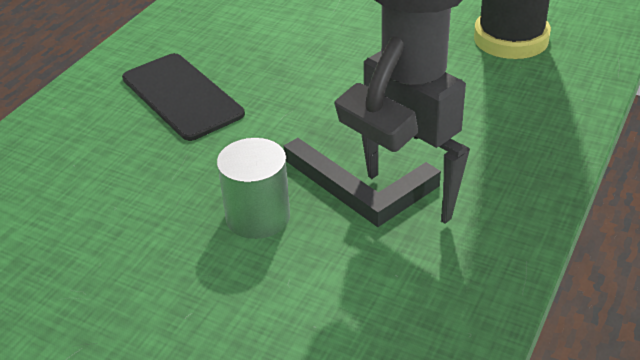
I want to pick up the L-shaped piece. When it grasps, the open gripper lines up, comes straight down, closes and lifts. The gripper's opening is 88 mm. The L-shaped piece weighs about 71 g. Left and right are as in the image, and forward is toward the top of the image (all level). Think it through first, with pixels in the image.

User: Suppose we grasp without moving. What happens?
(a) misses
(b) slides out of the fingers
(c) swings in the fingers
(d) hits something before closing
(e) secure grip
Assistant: Open fingertips: [375, 177] and [443, 219]
Their height above the table: 7 mm
Way in: clear.
The fingers overlap it by 13 mm from their tips.
Width at the pads: 20 mm
Once gripped, the pads press on it head-on.
Weight: about 71 g
Center of mass: [359, 183], 46 mm horizontally from the middle of where it's gripped
The pads can hold that.
Answer: e
